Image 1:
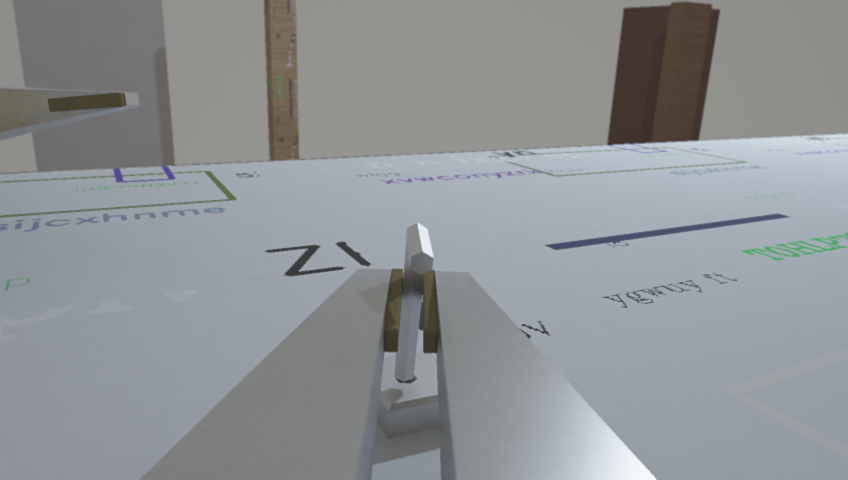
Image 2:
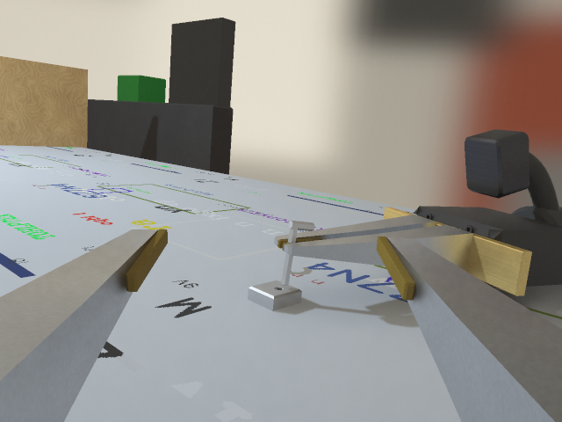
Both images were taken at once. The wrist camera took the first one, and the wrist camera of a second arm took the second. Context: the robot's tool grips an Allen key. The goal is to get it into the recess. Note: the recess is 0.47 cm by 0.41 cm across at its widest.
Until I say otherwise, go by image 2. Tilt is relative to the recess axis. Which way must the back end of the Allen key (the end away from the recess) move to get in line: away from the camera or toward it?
Toward it
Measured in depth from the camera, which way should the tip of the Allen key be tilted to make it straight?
Away from the camera
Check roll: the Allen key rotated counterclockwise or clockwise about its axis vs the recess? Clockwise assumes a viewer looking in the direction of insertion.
Clockwise
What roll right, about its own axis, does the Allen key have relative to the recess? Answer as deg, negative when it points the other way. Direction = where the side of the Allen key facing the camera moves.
-19.2
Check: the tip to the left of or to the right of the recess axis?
Right
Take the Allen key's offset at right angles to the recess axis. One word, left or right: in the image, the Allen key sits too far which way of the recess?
right
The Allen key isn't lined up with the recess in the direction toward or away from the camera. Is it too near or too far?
Too far
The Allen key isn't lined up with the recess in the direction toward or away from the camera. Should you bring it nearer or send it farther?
Nearer
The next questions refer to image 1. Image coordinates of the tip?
[403, 375]
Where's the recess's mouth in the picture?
[405, 377]
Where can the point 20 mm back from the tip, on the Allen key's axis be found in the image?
[412, 289]
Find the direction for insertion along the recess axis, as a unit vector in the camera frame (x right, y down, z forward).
[-0.04, 0.96, 0.29]
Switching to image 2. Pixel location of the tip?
[284, 284]
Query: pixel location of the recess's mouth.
[278, 288]
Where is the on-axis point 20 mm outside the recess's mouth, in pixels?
[282, 250]
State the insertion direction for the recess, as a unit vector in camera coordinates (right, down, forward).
[-0.08, 0.98, 0.17]
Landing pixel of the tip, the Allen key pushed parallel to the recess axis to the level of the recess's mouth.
[284, 288]
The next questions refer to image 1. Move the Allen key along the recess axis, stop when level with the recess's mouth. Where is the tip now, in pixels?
[403, 384]
